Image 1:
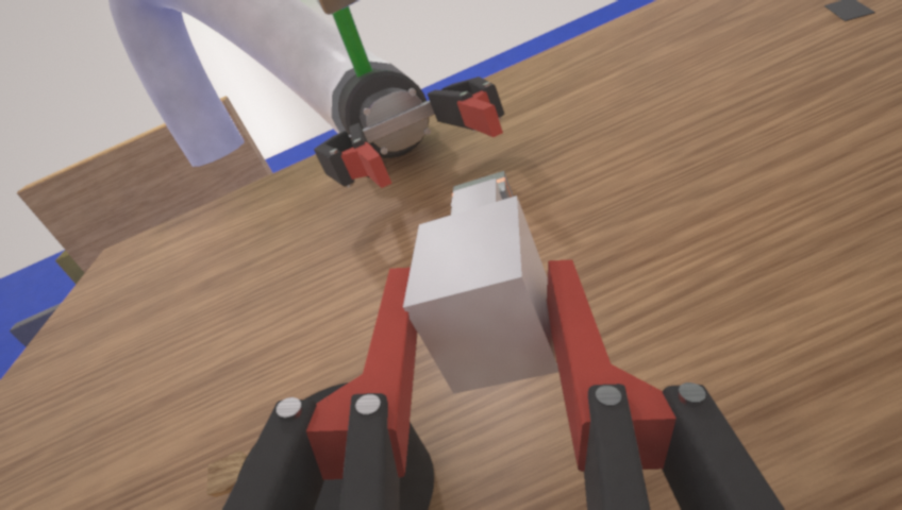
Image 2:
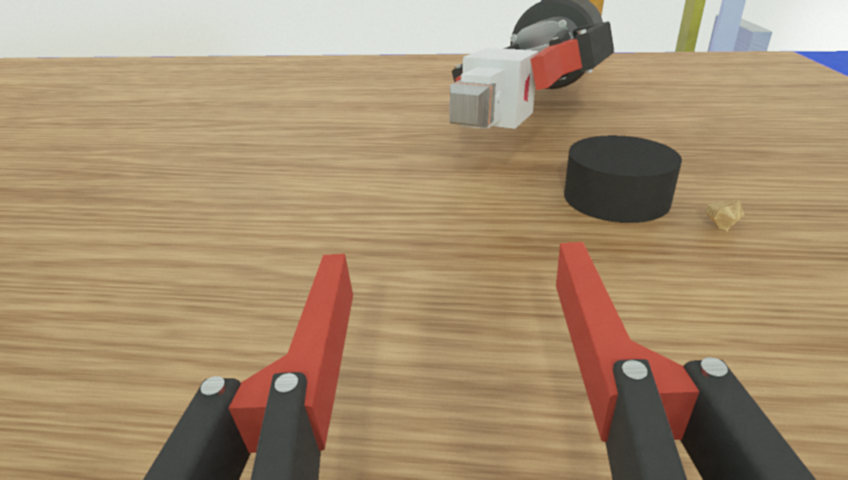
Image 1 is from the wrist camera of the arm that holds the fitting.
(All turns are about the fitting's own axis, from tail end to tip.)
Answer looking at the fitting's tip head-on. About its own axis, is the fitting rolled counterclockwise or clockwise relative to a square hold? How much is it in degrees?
17 degrees clockwise

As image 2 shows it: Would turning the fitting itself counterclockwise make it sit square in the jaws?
yes
